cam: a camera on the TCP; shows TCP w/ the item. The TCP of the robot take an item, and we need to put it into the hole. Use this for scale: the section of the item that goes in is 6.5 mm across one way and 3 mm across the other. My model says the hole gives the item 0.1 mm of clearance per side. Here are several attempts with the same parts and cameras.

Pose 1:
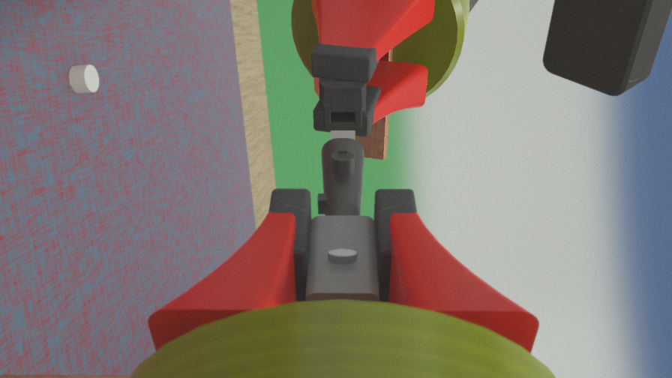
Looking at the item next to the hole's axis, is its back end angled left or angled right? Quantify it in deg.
0 deg
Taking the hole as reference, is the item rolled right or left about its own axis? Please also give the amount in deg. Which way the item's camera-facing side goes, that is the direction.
0 deg
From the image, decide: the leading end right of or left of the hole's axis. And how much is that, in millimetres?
0.0 mm
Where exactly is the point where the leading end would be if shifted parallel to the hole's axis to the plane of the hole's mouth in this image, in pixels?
(342, 117)
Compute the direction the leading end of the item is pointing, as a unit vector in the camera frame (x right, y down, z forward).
[0.01, -0.59, 0.80]

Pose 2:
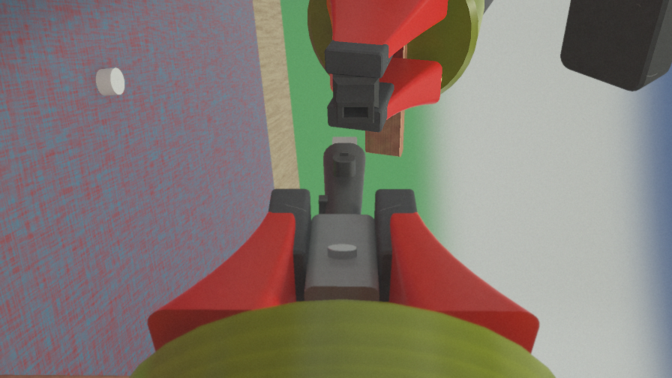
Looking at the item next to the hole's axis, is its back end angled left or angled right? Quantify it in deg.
1 deg right
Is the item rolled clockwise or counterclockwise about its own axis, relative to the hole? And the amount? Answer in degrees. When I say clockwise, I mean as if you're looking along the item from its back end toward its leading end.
2 deg clockwise
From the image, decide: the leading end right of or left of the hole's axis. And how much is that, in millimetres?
2.6 mm left
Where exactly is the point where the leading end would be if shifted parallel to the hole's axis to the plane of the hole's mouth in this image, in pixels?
(346, 117)
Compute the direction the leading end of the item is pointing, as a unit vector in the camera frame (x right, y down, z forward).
[0.03, -0.55, 0.84]

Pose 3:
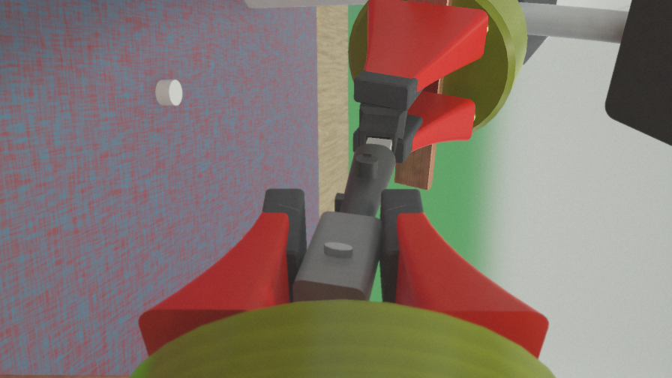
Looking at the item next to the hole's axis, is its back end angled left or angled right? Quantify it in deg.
2 deg left
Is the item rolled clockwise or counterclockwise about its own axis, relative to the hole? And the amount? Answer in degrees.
0 deg
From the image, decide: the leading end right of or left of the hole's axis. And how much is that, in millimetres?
0.9 mm right
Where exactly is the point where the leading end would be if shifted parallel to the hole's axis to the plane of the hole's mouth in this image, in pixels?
(384, 124)
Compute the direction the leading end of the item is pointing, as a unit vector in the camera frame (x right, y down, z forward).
[0.22, -0.53, 0.82]

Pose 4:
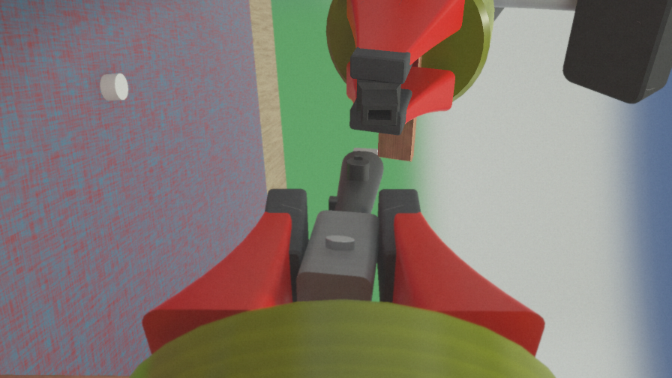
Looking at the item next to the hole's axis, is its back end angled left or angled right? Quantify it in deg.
6 deg left
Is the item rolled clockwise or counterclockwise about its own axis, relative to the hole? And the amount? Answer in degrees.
0 deg
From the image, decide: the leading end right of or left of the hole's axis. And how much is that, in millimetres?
4.3 mm left
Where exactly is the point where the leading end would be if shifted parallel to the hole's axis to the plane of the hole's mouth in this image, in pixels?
(365, 115)
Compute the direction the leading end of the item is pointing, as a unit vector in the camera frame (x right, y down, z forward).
[0.14, -0.47, 0.87]

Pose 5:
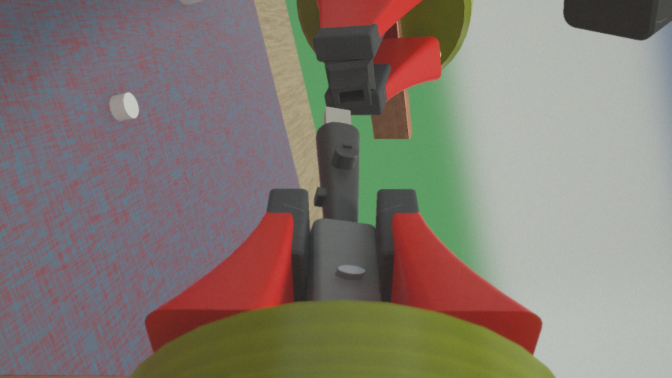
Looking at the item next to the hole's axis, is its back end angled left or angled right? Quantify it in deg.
2 deg right
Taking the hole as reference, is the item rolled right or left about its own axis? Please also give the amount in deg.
22 deg right
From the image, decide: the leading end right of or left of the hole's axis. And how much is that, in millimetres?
3.8 mm left
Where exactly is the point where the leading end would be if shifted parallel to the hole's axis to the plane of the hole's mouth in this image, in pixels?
(337, 89)
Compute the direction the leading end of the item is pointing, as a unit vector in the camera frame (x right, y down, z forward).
[-0.02, -0.74, 0.67]

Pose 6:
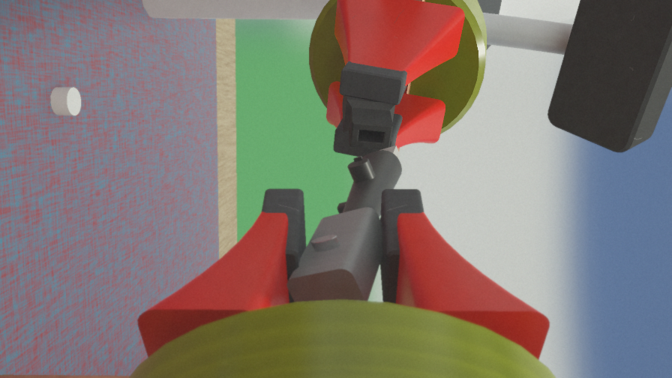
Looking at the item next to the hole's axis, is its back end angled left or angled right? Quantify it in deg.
14 deg left
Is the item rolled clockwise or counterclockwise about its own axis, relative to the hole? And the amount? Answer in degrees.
29 deg counterclockwise
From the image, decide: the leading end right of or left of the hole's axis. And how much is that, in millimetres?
3.7 mm right
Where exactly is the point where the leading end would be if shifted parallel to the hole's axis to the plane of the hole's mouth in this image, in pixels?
(386, 150)
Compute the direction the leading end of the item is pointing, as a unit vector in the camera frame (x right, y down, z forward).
[0.26, -0.46, 0.85]

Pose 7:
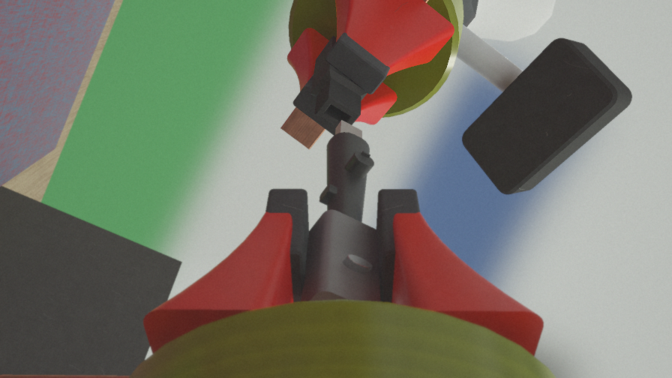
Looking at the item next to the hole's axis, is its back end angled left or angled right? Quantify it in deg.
0 deg
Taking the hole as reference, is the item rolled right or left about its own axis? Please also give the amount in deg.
3 deg left
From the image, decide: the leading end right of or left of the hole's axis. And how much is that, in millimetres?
3.4 mm right
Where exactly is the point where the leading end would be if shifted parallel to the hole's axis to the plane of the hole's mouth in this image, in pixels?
(350, 107)
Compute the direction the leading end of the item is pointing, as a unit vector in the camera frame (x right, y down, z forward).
[0.05, -0.63, 0.77]

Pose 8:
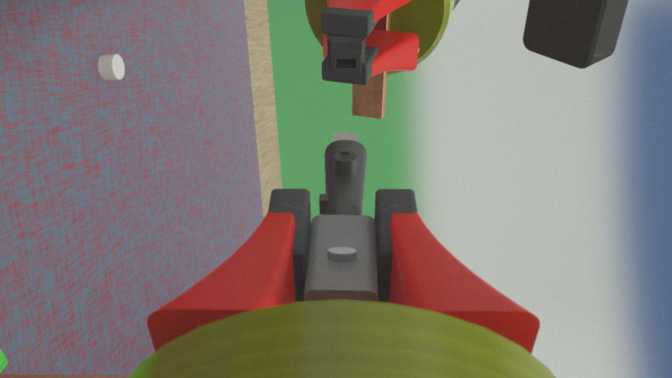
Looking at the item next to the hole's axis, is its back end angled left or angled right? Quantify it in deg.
0 deg
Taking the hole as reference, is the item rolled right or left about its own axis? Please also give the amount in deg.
0 deg
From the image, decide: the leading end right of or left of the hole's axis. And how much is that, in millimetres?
1.0 mm right
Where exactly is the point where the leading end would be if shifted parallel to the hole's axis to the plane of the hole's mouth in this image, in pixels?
(348, 58)
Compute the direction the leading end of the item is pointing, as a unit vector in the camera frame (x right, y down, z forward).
[0.03, -0.57, 0.82]
